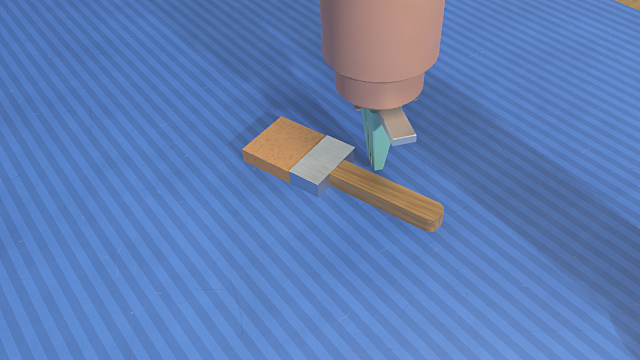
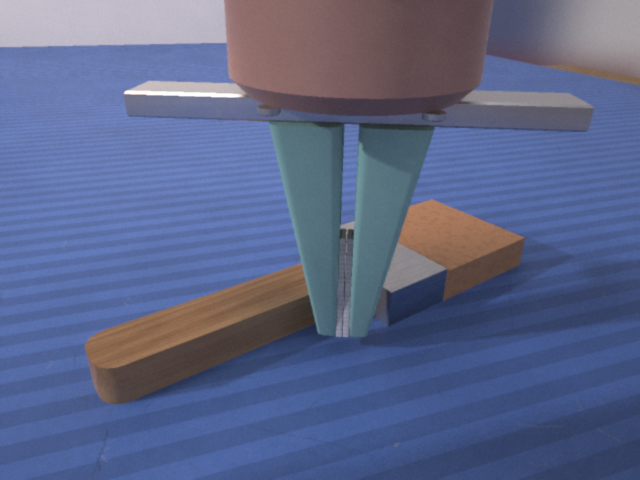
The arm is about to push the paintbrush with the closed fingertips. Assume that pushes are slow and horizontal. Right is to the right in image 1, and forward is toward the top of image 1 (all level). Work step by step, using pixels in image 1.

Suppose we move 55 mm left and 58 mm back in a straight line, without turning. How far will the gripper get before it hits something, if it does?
Path of the gripper's tip: [375, 164] to [300, 225]
Height above the table: 6 mm to 6 mm
After 7 mm, a finger hits the paintbrush at [367, 171].
Answer: About 7 mm
